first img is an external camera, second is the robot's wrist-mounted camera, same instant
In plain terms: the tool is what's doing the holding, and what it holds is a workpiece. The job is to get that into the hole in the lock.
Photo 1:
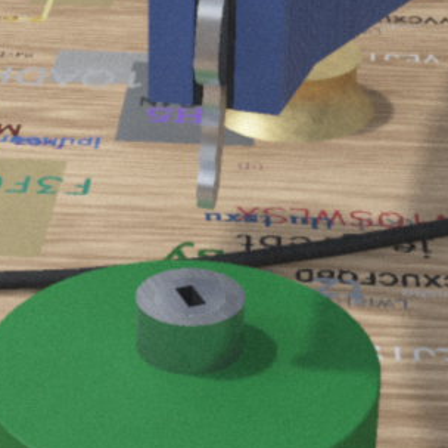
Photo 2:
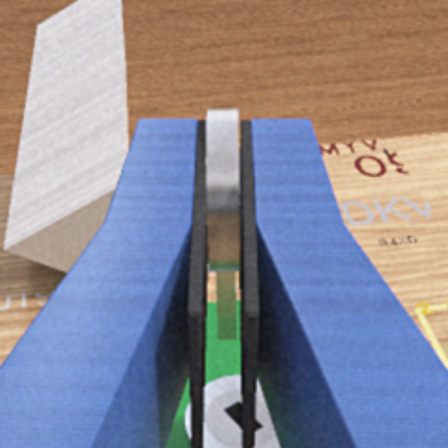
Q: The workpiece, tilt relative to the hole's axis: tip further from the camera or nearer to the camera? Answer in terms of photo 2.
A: Further
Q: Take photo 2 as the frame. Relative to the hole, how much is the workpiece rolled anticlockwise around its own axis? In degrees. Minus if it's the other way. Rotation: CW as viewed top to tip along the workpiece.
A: -36.3
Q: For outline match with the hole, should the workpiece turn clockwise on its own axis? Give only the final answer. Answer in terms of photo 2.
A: No
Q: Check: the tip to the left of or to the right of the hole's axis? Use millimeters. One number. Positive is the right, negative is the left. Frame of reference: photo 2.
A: -3
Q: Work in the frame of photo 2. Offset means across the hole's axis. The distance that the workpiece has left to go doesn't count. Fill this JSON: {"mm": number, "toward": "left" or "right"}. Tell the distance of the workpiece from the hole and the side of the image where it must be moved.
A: {"mm": 3, "toward": "right"}
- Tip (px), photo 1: (205, 206)
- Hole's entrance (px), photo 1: (190, 296)
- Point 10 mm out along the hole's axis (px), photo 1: (191, 244)
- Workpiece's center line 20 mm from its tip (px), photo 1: (215, 88)
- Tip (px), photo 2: (227, 335)
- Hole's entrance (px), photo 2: (243, 418)
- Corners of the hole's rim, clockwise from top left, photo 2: (222, 409), (238, 400), (263, 427), (247, 436)
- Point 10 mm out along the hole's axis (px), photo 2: (244, 373)
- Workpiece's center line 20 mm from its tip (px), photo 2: (225, 245)
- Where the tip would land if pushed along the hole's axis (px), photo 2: (227, 416)
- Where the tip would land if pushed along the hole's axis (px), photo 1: (204, 299)
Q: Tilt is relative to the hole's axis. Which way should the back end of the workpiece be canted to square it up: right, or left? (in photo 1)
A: It should be canted left.
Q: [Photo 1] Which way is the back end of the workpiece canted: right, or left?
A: It's canted right.
